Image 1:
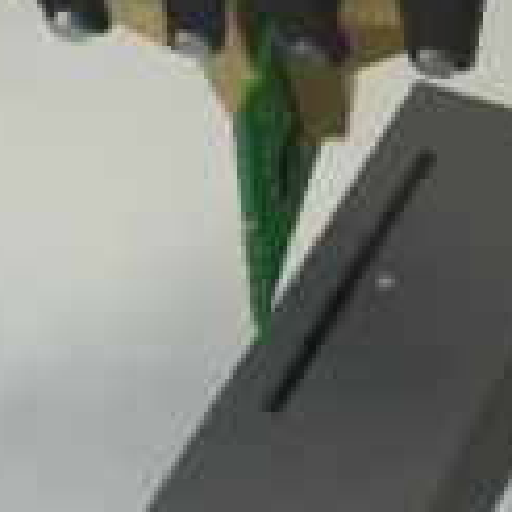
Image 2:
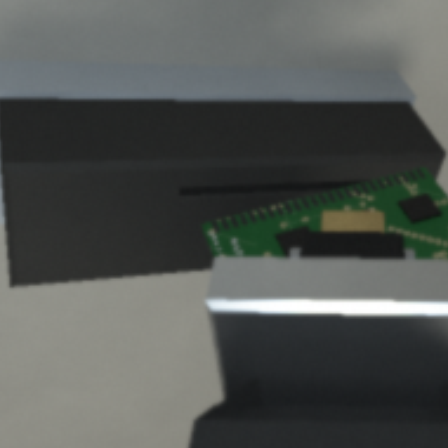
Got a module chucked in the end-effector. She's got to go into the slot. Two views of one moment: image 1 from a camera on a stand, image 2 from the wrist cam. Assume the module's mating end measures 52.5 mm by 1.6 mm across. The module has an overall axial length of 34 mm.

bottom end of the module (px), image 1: (302, 189)
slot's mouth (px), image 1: (355, 274)
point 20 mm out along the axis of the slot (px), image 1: (354, 169)
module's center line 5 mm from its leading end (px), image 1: (300, 161)
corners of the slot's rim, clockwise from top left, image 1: (423, 147), (438, 152), (280, 412), (264, 407)
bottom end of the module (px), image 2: (318, 196)
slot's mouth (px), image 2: (293, 188)
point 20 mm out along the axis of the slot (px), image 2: (320, 244)
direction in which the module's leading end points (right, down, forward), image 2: [-0.39, -0.63, 0.67]
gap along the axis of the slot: 13 mm
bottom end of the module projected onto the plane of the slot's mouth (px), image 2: (300, 161)
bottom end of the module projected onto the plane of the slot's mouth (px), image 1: (304, 255)
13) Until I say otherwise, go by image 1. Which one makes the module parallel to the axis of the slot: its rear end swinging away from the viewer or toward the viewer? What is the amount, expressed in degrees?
2.7 degrees toward
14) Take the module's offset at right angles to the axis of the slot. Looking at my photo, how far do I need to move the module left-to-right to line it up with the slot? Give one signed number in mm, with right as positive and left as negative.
+7 mm
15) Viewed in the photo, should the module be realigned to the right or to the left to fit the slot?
Right
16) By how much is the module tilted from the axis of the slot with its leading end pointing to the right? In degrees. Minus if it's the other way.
1.6
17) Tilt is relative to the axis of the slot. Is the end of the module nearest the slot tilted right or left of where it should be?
right
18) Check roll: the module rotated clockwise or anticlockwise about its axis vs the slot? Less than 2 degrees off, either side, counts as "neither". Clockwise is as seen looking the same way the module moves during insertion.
anticlockwise
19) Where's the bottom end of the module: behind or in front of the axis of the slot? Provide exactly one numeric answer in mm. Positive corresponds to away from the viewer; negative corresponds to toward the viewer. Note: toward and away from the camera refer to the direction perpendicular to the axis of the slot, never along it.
4
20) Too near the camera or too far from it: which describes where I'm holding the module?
Too far from it.
